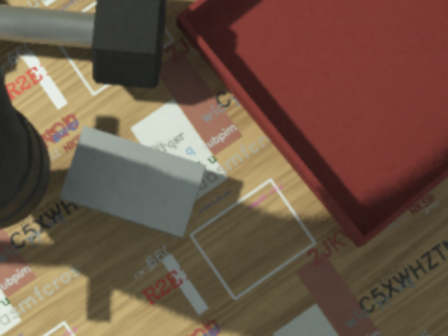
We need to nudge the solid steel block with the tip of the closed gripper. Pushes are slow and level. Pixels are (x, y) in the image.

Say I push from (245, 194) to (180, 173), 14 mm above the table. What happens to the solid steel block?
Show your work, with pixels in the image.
In the image, it goes mostly left.
The center of mass is at (133, 183).
The push's line passes above the center of mass.
Pushing left, above the center of mass, turns it counterclockwise.
Answer: It slides, and turns counterclockwise by about 15° (seen from above).
